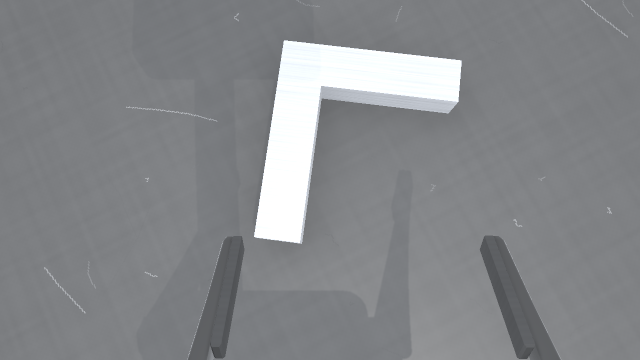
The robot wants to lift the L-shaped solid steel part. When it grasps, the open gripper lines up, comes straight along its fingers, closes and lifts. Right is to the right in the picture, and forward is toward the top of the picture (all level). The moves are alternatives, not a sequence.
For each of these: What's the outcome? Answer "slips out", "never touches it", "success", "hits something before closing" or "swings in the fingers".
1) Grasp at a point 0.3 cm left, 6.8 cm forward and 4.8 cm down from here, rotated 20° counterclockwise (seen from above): hits something before closing
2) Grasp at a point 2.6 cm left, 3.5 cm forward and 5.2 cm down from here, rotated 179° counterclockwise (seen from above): success
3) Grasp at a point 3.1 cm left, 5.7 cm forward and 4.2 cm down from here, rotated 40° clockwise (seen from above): never touches it
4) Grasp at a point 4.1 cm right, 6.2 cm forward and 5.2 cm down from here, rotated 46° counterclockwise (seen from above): slips out
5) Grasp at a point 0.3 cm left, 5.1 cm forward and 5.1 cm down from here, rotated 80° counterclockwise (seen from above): success
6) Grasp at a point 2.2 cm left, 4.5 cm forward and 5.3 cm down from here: success
